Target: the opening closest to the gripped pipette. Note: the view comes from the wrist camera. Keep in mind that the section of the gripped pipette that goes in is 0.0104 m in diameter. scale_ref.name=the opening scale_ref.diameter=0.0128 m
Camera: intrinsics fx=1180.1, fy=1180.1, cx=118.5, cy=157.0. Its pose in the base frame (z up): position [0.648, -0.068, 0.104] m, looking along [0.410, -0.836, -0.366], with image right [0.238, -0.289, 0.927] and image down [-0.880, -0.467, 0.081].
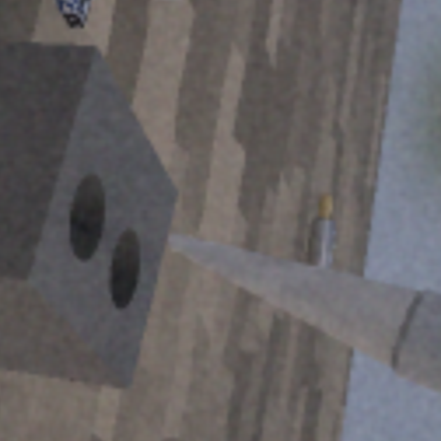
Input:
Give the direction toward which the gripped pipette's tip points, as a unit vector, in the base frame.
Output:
[0.22, 0.10, -0.97]
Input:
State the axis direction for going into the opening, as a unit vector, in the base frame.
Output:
[0.00, 0.00, -1.00]
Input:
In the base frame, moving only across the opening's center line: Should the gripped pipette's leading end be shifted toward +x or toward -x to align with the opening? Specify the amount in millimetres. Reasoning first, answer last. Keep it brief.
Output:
Move toward the bottom of the picture ≈ -1.9 mm, along [-0.92, -0.38, 0.00]
Move further from the camera ≈ 3.0 mm, along [0.38, -0.92, 0.00]
x: -1.9 × -0.92 + 3.0 × 0.38 = 2.9 mm
Answer: +x, 2.9 mm
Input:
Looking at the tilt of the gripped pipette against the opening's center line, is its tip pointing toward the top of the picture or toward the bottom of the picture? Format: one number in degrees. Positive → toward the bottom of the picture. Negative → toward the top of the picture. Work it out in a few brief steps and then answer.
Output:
Tip at [170, 240]
30 mm back along its center line: [381, 320]
If it were straight, that would be at [393, 265]
The difference has a component of 56.6 px toward the bottom of the picture
At about 7.9 px/mm, that's 56.6 / 7.9 = 7.2 mm
Its tail end leans asin(7.2 / 30) = 14° that way, so its tip points toward the top of the picture
Answer: -14
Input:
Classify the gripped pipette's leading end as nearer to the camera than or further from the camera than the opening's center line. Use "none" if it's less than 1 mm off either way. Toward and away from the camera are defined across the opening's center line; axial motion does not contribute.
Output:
nearer
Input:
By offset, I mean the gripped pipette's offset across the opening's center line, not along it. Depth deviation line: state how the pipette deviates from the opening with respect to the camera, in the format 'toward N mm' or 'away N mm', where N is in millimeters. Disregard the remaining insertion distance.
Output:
toward 3.0 mm
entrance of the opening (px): [87, 217]
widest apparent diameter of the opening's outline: 89 px
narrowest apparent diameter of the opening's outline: 34 px
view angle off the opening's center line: 67°
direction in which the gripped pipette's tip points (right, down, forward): [-0.88, -0.32, 0.36]
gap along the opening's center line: 13.8 mm
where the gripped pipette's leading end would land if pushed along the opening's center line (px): [78, 229]
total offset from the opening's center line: 3.5 mm
